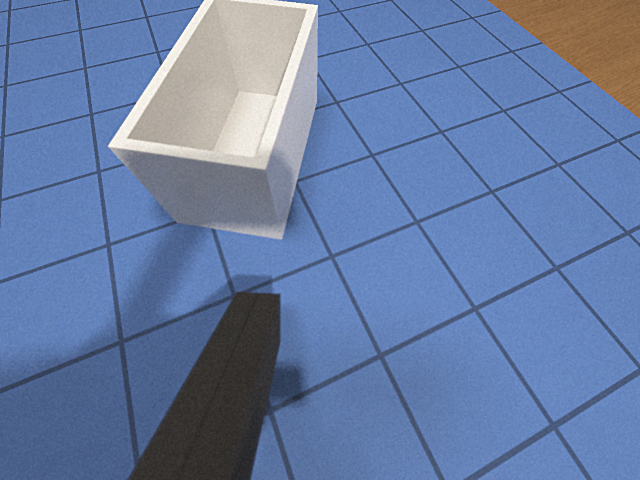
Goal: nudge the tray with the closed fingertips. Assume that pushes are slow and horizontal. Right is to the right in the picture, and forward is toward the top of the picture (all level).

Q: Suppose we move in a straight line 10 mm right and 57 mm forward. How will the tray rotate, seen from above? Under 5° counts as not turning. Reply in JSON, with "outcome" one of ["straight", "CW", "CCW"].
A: {"outcome": "CCW"}

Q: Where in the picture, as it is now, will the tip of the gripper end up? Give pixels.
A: (295, 184)

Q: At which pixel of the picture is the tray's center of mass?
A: (247, 123)
